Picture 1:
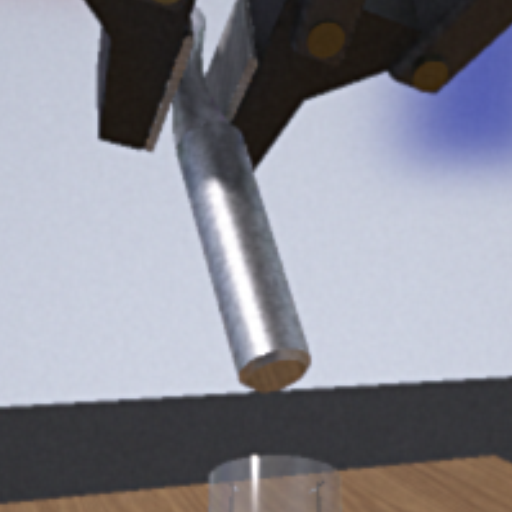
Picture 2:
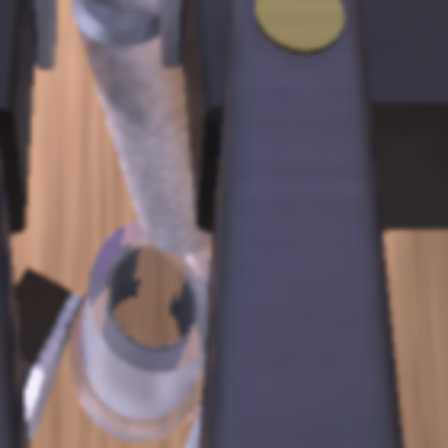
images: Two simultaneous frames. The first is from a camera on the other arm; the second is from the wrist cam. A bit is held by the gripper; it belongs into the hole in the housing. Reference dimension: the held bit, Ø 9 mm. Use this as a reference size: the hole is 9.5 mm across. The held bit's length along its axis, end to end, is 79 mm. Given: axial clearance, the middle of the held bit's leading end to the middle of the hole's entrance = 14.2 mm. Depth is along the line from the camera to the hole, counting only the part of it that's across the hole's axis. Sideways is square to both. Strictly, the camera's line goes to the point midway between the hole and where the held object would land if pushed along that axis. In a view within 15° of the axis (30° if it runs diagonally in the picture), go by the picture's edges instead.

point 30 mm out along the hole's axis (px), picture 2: [185, 183]
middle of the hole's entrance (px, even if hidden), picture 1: [275, 479]
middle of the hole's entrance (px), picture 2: [155, 291]
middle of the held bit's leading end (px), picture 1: [276, 376]
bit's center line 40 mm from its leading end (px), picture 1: [201, 117]

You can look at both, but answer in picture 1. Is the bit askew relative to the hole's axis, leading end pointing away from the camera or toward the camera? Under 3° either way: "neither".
neither
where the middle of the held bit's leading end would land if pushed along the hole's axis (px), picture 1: [277, 490]
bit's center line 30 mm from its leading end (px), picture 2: [136, 29]
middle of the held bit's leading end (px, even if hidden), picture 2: [183, 209]

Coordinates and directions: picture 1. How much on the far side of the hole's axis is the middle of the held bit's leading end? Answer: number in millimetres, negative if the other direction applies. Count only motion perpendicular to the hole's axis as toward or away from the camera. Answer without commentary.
3.6

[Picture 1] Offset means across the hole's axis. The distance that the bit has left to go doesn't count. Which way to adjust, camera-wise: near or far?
Near.

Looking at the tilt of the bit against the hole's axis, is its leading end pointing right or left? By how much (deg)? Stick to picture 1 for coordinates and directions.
right, 15°

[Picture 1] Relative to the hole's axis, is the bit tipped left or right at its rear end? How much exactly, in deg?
left, 15°
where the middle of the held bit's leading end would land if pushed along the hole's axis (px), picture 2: [170, 257]

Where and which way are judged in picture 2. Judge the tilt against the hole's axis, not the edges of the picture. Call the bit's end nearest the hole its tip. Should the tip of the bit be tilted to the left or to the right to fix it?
The tip should be tilted to the left.
